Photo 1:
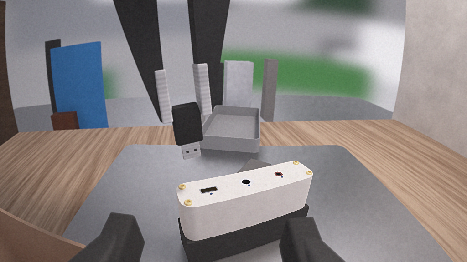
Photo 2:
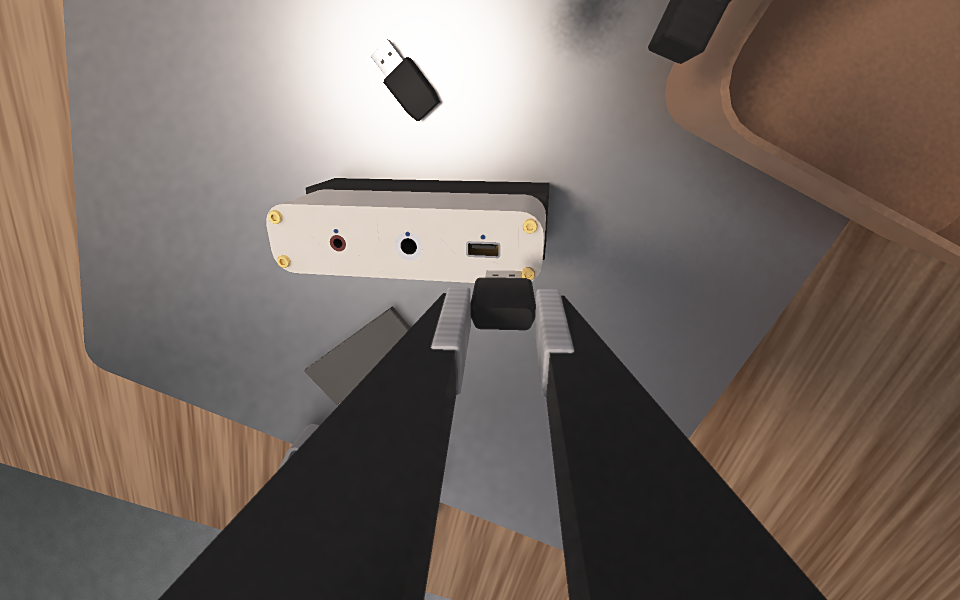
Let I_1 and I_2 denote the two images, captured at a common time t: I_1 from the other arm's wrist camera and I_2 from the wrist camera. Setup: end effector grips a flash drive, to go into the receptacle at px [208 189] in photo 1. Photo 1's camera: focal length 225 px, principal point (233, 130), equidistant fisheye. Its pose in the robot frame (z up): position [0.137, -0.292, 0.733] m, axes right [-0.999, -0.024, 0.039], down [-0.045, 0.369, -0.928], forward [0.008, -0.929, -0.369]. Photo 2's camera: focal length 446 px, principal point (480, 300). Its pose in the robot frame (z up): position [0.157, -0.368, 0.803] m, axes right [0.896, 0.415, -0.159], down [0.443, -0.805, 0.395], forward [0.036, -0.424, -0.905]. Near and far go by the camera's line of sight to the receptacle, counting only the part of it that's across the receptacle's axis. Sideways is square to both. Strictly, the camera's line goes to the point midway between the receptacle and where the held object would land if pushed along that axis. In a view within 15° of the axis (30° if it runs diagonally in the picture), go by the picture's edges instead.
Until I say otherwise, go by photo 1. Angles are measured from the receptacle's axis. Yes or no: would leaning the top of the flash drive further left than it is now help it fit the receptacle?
no
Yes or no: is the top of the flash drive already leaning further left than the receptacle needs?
yes
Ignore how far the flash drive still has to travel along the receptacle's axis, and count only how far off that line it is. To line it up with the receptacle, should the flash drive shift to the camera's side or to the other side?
the other side
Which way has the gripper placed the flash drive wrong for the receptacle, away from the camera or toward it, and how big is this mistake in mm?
Toward the camera, 4 mm.
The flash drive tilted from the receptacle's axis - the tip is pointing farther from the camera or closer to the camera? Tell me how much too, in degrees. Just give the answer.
4 degrees farther
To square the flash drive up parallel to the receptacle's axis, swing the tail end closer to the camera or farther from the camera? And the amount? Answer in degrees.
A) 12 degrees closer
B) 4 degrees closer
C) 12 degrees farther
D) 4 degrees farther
D
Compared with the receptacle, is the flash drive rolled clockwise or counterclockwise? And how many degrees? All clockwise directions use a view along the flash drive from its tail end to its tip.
0 degrees
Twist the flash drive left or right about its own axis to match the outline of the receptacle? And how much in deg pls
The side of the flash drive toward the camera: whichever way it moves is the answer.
0 degrees
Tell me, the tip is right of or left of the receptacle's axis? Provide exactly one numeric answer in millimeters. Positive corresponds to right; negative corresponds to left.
-11
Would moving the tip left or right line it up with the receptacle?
right
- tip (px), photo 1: (191, 156)
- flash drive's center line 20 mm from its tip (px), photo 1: (187, 130)
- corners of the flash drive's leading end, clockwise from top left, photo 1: (182, 157), (199, 152), (201, 156), (183, 160)
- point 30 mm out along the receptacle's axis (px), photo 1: (208, 155)
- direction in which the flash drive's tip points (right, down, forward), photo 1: [0.03, 0.89, 0.45]
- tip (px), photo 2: (503, 276)
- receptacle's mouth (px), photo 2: (483, 249)
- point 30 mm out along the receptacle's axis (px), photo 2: (469, 275)
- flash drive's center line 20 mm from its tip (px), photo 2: (503, 297)
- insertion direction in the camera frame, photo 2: [0.16, -0.39, 0.91]
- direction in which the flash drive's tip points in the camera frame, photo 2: [0.06, -0.35, 0.93]
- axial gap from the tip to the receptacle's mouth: 31 mm
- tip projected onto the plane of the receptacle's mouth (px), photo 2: (512, 249)
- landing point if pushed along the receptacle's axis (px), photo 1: (193, 193)
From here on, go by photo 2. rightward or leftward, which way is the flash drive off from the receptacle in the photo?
rightward
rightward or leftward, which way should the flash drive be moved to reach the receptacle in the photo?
leftward
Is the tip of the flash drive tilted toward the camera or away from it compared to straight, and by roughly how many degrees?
Away from the camera, 5°
